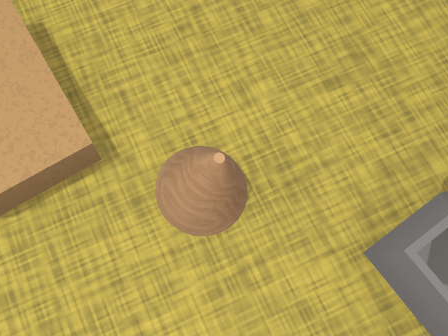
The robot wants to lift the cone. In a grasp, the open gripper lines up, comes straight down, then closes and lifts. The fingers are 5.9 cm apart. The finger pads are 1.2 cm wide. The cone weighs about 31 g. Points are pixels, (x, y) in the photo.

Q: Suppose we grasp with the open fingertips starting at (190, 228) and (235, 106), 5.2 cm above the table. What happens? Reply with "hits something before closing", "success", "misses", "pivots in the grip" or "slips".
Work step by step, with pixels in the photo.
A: Way in: clear.
The fingers overlap it by 1.2 cm from their tips.
Width at the pads: 1.2 cm
Once gripped, the pads press on it about 20° from head-on.
Weight: about 31 g
Center of mass: (204, 183), 0.0 cm horizontally from the middle of where it's gripped
The pads can hold that.
Answer: success
